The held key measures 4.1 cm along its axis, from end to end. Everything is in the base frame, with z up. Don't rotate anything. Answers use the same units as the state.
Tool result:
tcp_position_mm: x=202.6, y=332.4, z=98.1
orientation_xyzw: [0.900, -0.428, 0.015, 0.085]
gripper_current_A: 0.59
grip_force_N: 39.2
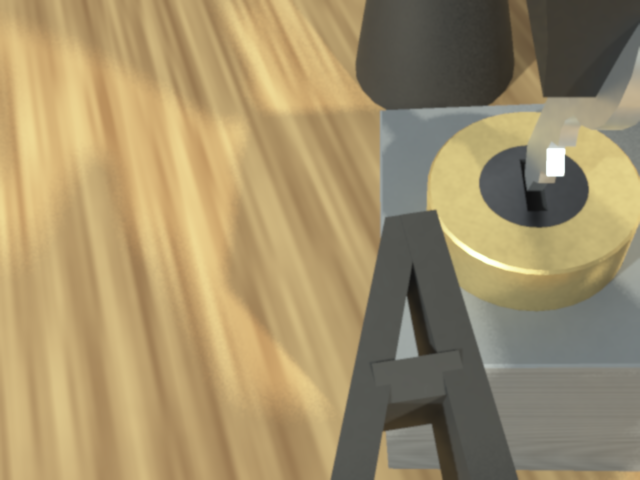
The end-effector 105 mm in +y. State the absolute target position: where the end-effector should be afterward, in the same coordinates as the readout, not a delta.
x=202.6, y=437.4, z=98.1
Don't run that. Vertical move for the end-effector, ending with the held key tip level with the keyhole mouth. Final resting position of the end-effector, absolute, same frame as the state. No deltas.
x=202.6, y=332.4, z=97.7
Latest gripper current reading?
0.59 A
